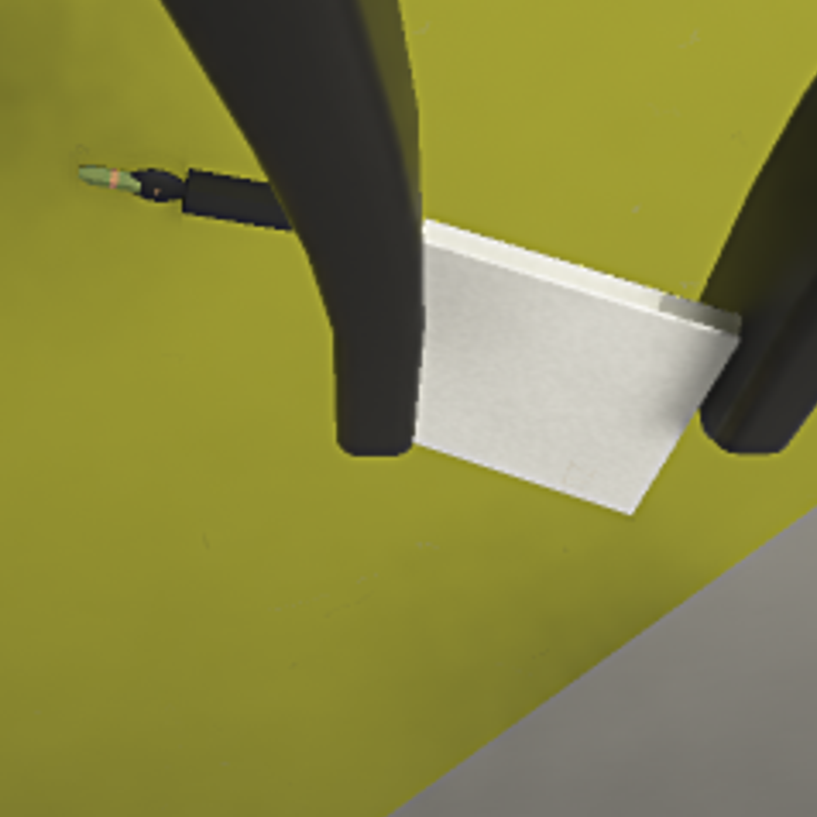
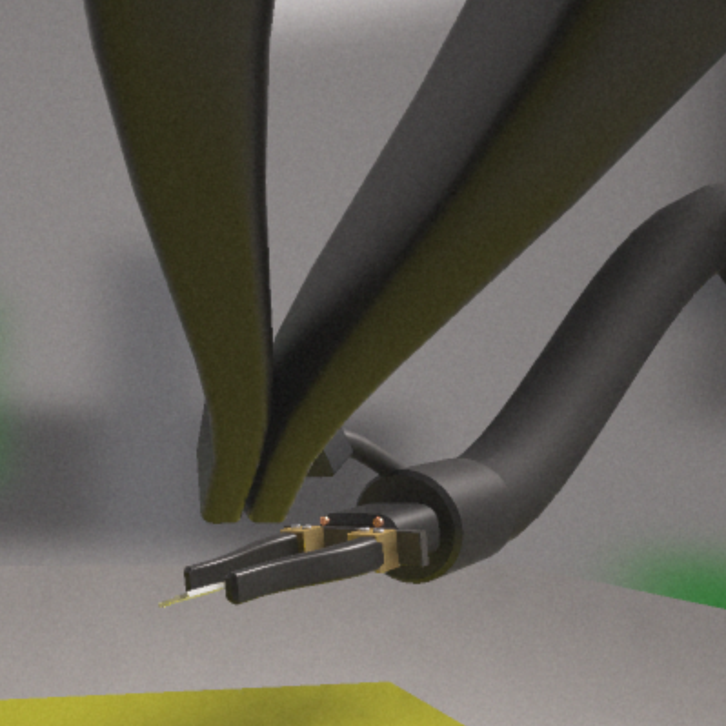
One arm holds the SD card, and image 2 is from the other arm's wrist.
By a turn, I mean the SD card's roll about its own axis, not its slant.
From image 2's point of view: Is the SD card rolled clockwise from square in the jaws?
No
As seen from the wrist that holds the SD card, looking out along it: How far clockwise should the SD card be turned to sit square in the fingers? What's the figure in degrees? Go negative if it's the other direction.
-20
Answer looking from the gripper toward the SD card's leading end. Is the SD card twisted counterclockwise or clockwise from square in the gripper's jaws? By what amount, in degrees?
Clockwise, 20°
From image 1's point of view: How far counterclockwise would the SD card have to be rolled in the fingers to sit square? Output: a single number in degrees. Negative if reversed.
20
